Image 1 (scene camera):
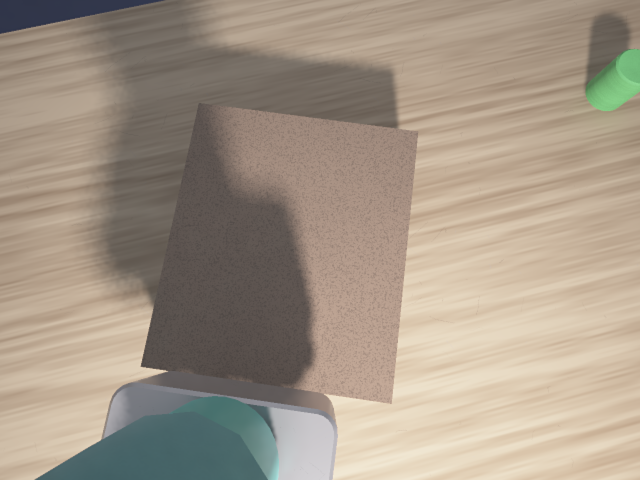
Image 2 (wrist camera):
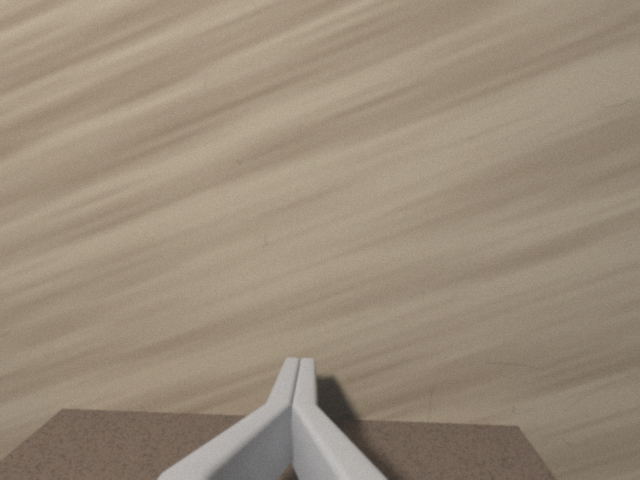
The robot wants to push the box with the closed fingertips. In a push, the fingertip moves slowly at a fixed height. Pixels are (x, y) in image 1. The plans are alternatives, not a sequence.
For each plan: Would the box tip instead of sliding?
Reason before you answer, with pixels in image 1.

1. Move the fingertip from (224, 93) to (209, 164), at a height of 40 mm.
Center of mass: (290, 249)
The push is 40 mm up, and the edge of the base is 107 mm past the center of mass.
Tipping takes table friction over about 2.7, and most tables have less.
Answer: No

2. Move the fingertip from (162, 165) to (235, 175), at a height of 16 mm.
Center of mass: (290, 249)
The push is 16 mm up, and the edge of the base is 90 mm past the center of mass.
Tipping takes table friction over about 5.6, and most tables have less.
Answer: No

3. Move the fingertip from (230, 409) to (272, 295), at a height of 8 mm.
Center of mass: (290, 249)
The push is 8 mm up, and the edge of the base is 110 mm past the center of mass.
Tipping takes table friction over about 13.8, and most tables have less.
Answer: No

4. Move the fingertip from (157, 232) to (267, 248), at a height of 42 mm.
Center of mass: (290, 249)
The push is 42 mm up, and the edge of the base is 81 mm past the center of mass.
Tipping takes table friction over about 1.9, and most tables have less.
Answer: No

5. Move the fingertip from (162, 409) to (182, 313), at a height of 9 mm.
Center of mass: (290, 249)
The push is 9 mm up, and the edge of the base is 110 mm past the center of mass.
Tipping takes table friction over about 12.2, and most tables have less.
Answer: No
